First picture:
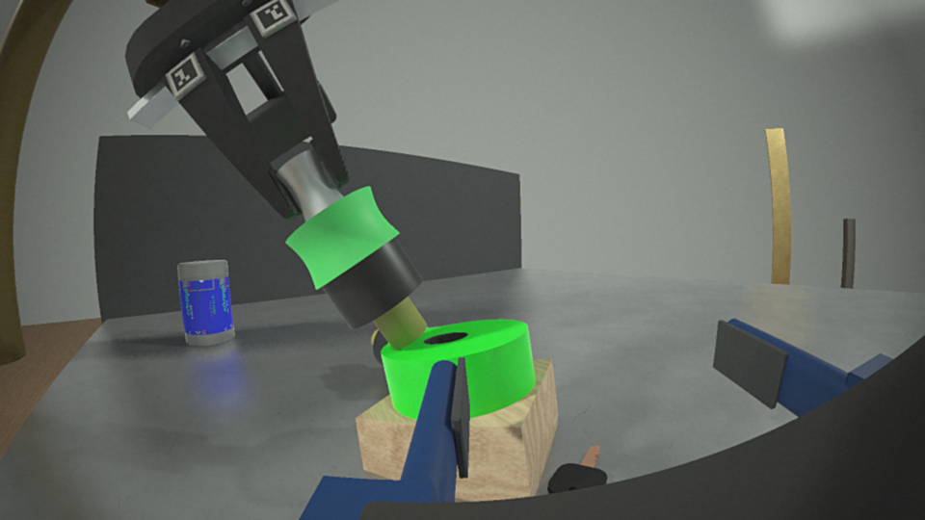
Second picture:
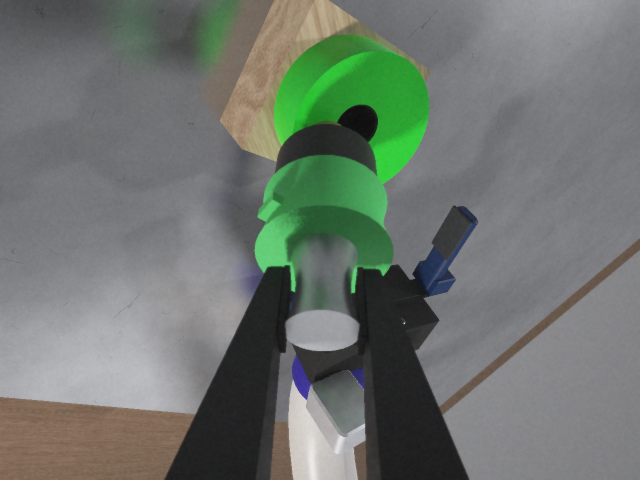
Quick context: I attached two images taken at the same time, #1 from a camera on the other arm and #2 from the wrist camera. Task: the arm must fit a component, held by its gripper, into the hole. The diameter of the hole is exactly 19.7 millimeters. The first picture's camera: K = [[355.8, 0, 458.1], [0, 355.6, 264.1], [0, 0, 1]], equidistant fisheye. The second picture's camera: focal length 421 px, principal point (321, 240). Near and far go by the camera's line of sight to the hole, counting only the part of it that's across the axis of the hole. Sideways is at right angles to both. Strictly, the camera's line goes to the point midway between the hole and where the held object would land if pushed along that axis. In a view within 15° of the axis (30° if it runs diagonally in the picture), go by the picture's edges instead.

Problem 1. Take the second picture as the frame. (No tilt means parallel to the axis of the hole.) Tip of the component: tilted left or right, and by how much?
Right by 22°

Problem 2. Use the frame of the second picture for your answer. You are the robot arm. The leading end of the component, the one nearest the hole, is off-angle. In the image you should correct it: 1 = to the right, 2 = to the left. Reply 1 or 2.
2

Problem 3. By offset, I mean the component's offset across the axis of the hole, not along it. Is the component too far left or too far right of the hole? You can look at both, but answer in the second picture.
left

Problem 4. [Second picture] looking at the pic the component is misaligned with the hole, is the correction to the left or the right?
to the right
